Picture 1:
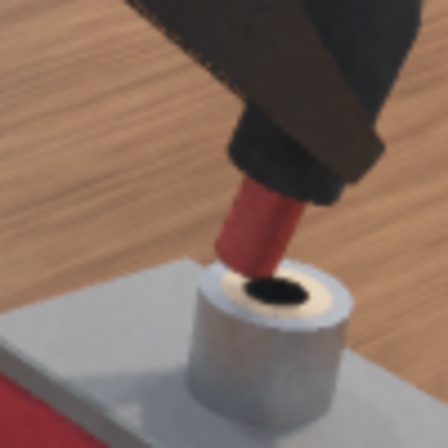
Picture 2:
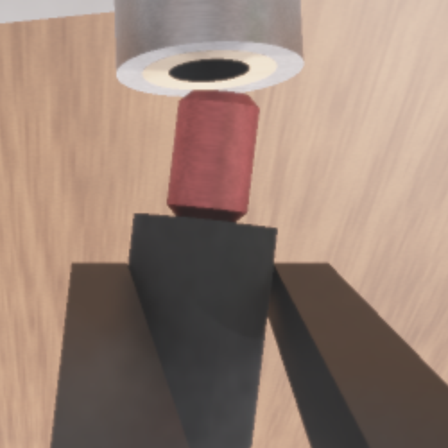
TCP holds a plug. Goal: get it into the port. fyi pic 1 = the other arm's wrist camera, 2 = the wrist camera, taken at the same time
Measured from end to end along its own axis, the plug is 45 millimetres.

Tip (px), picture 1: (241, 266)
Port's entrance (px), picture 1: (276, 291)
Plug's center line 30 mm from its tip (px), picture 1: (335, 57)
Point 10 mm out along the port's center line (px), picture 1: (288, 223)
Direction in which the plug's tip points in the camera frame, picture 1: [-0.40, 0.80, 0.45]
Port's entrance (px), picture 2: (209, 70)
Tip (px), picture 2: (220, 92)
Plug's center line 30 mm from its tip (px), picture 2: (188, 366)
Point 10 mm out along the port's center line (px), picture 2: (212, 156)
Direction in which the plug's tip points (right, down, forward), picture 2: [0.11, -0.99, -0.03]
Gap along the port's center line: 4.5 mm
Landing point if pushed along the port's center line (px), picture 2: (218, 53)
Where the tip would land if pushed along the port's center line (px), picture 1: (236, 296)

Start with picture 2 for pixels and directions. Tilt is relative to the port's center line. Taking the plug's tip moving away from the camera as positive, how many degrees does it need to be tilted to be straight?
11°

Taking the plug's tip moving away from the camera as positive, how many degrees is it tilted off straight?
-11°

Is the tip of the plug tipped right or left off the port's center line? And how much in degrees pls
Right, 9°

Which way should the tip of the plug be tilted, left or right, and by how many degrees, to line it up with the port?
Left, 9 degrees

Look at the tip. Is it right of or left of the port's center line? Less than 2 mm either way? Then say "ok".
ok

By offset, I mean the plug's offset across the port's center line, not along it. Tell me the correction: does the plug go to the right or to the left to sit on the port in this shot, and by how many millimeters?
To the left, 1.1 millimeters

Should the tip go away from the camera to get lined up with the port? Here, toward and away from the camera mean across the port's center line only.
Yes

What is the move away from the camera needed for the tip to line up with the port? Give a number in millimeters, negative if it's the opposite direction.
6.1

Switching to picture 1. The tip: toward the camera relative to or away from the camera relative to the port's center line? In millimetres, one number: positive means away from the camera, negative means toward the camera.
-3.5

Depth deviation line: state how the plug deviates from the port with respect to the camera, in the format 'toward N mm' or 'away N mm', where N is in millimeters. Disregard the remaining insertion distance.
toward 3.5 mm

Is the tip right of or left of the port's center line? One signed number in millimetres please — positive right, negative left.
-5.1

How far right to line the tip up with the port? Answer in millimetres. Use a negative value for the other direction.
5.1
